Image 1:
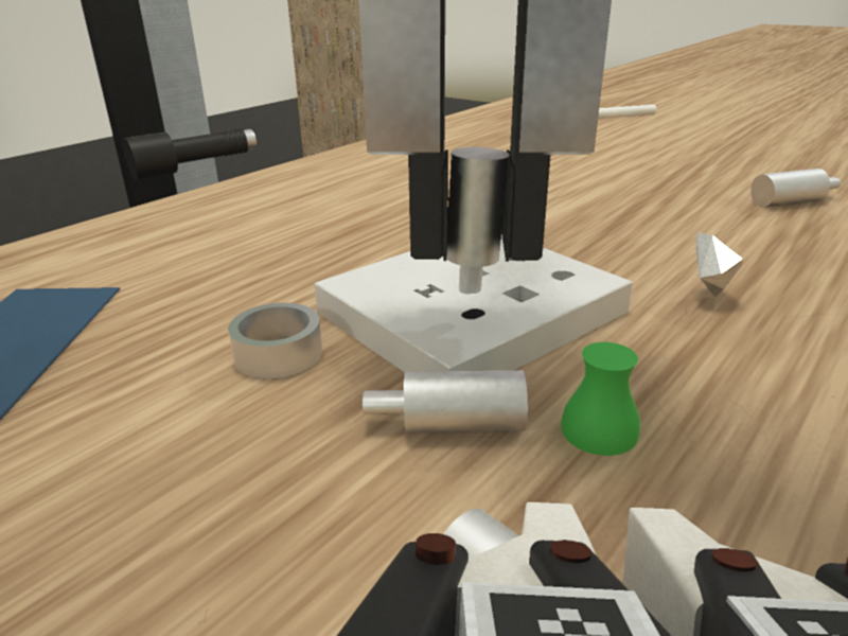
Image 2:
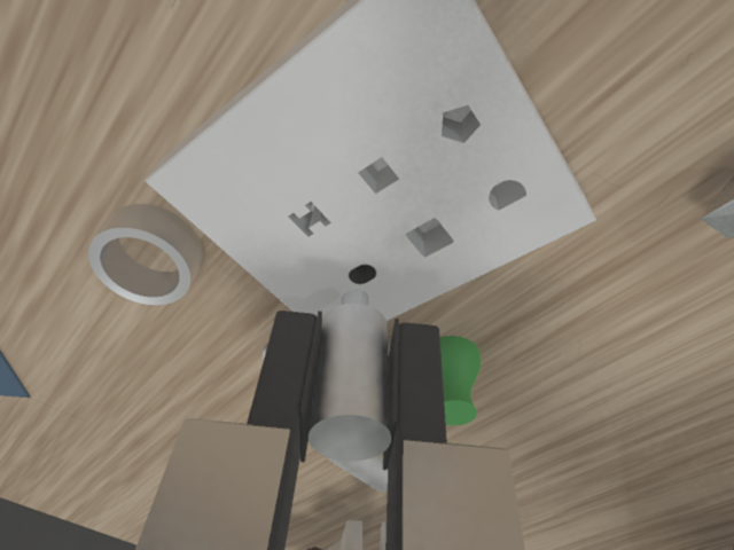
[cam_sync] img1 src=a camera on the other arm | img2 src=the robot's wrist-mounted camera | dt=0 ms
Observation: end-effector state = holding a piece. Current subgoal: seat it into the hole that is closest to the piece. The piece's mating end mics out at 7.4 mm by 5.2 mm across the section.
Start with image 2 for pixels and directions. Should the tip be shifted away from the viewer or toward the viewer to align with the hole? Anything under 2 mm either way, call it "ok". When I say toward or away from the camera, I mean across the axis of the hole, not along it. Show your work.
Image 2: tip at [355, 297], hole at [362, 274]
Image 1: tip at [469, 290], hole at [473, 313]
Let g be the gap along the axis, d the offset away from image 2's camera, and s the offset to the right in image 2
s ≈ -1.3 mm
In image 2 it looks 6.4 mm out along the axis: 0.65 g + 0.76 d + 0.01 s = 6.4
In image 1 it looks 7.4 mm out along the axis: 0.88 g - 0.47 d + 0.01 s = 7.4
Solving: g = 8.9 mm, d = 0.8 mm
Final answer: ok

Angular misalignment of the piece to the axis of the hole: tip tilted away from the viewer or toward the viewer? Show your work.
If it were straight, the piece would be seen about 43° from end-on
It's seen about 41° from end-on
Its rear end leans 43 - 41 = 2° toward the viewer, so its tip points away from the viewer
Final answer: away

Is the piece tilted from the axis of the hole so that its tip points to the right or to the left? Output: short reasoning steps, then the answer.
Tip at [355, 297]
30 mm back along its center line: [351, 385]
If it were straight, that would be at [344, 388]
The difference has a component of 7.2 px to the right
At about 4.45 px/mm, that's 7.2 / 4.45 = 1.6 mm
Its rear end leans asin(1.6 / 30) = 3° that way, so its tip points to the left
Final answer: left

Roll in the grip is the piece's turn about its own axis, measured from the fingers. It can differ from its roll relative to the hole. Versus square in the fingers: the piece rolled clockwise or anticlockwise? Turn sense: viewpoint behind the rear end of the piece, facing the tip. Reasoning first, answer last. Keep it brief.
Across its tip, its midline runs from [342, 299] to [368, 295]
Square in the fingers, that would run from [341, 296] to [368, 298]
So it's rolled about 17° anticlockwise
Final answer: anticlockwise

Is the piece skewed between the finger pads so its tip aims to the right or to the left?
left

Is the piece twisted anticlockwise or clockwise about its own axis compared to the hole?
clockwise

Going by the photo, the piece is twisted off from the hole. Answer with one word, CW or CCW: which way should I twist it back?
CCW

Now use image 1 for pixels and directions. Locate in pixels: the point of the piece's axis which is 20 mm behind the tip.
[474, 230]

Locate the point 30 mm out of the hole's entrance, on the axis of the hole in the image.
[475, 227]

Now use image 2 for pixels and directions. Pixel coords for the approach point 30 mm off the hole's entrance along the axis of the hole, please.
[353, 356]

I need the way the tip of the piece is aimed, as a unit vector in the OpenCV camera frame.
[0.01, -0.63, 0.78]

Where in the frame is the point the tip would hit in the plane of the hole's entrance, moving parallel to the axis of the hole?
[357, 276]

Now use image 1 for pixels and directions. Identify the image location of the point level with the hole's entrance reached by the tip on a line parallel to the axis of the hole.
[469, 315]

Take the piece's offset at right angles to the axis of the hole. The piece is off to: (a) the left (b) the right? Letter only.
a

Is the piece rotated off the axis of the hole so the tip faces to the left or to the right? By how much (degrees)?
left, 3°

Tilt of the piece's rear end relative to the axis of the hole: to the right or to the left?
right
